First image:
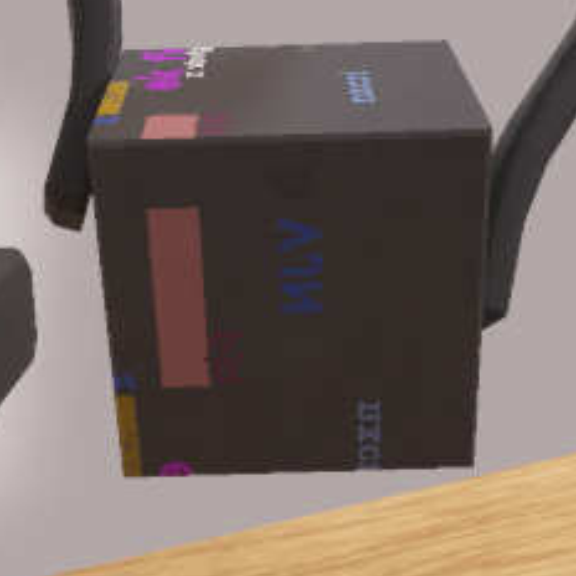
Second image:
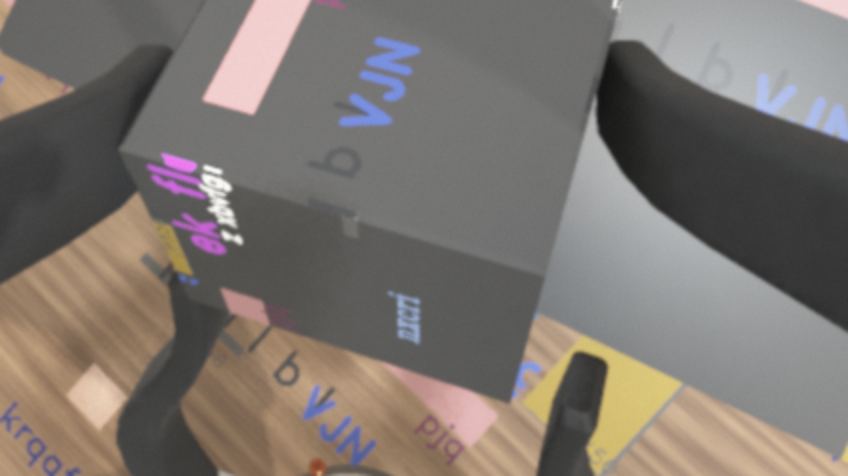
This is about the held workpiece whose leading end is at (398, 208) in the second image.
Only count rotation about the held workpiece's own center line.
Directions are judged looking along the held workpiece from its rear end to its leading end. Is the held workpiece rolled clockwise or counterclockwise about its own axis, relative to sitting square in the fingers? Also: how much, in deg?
clockwise, 18 deg
